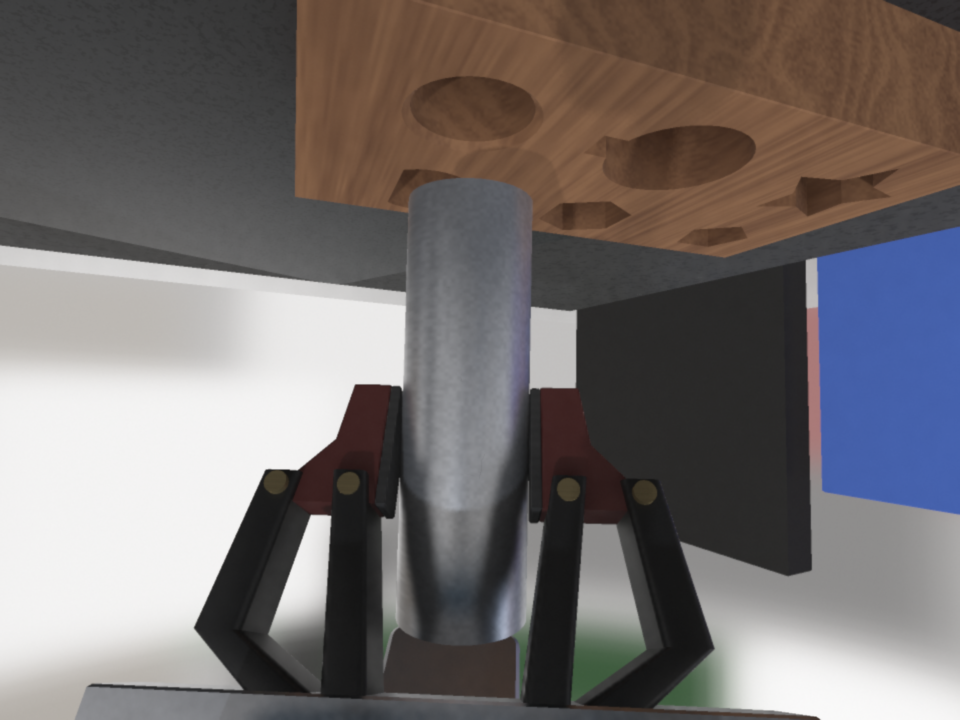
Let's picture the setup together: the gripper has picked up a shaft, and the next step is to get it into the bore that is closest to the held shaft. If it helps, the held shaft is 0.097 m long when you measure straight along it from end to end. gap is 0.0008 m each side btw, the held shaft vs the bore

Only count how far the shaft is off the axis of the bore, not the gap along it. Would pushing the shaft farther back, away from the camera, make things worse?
No
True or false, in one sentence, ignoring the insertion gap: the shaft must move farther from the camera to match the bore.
True, it must move farther from the camera.
